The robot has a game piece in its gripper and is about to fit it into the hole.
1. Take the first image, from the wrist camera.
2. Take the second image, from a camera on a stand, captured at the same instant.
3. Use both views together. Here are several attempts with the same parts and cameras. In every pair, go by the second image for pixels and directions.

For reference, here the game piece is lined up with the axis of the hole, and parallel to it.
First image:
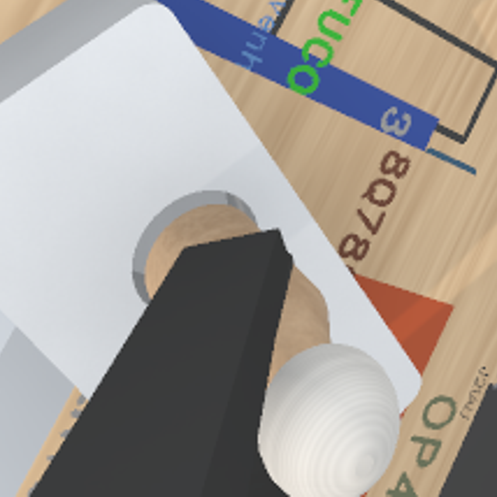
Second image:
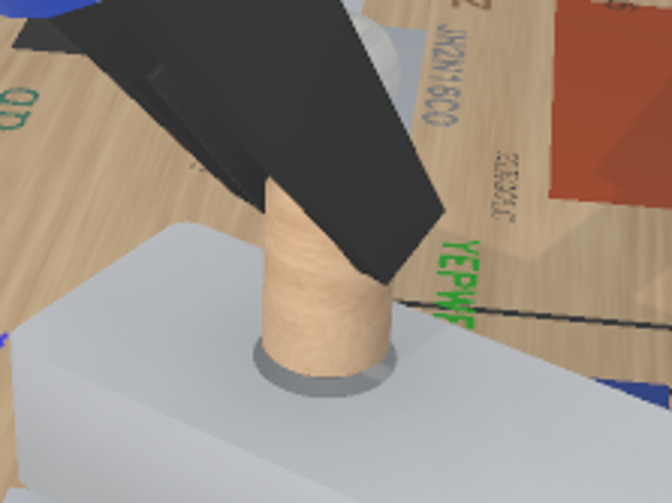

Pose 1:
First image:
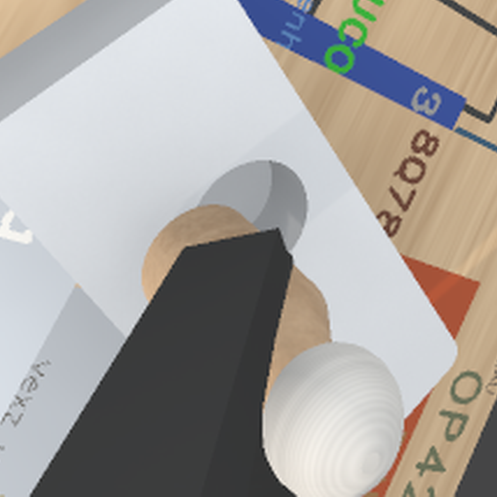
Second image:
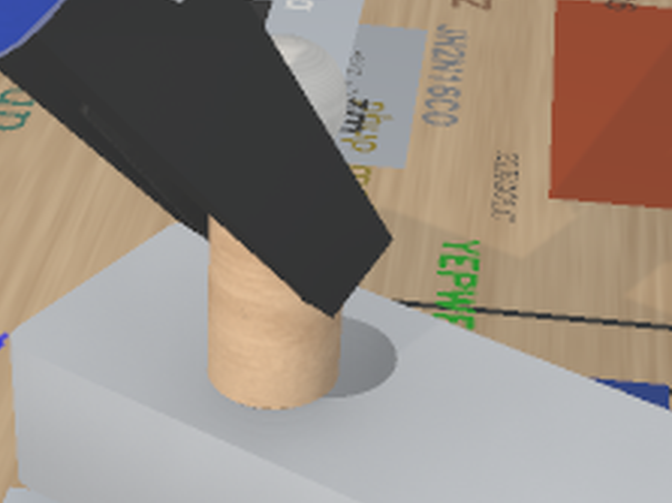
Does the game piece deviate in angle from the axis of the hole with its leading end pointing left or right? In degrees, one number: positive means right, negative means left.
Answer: -1

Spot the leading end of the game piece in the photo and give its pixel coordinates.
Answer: (273, 371)

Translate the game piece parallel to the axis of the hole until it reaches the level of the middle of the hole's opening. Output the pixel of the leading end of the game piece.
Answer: (272, 382)

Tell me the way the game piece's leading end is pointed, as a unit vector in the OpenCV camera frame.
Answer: [-0.09, 0.84, 0.53]

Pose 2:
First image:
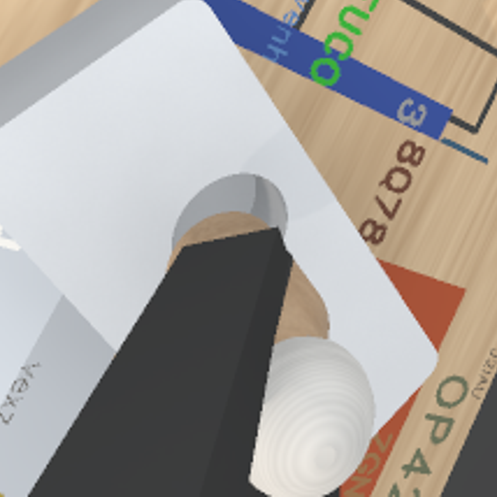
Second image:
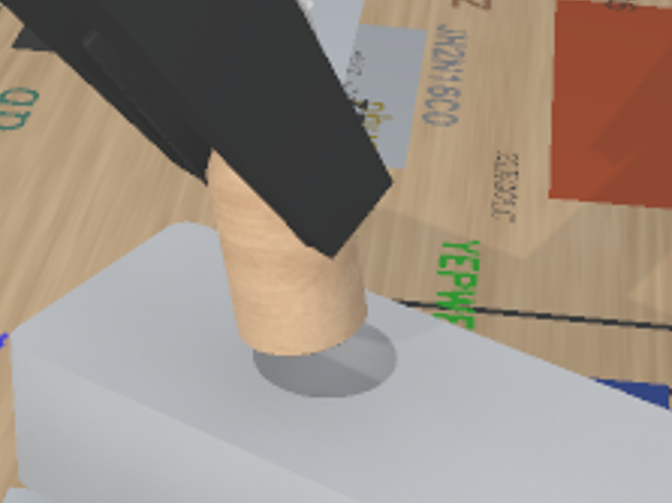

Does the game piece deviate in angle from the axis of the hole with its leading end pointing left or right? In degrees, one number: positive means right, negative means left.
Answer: 10

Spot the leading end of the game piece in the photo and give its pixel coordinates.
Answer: (303, 320)

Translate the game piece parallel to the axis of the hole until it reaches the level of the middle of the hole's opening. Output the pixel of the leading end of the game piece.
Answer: (301, 366)

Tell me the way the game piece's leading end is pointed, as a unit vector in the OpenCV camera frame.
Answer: [0.10, 0.85, 0.52]

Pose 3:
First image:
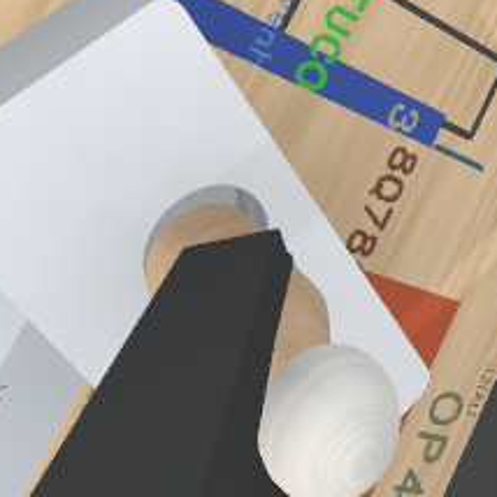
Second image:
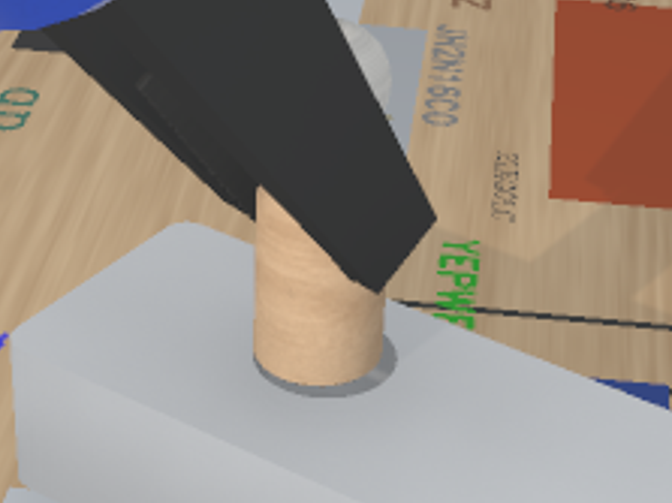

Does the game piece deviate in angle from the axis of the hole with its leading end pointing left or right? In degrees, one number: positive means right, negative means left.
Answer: 0

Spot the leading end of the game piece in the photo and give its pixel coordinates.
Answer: (317, 350)

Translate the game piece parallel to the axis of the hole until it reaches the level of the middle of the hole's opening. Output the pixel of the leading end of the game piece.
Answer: (317, 360)

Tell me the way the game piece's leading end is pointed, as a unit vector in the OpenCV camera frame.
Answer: [-0.08, 0.85, 0.53]
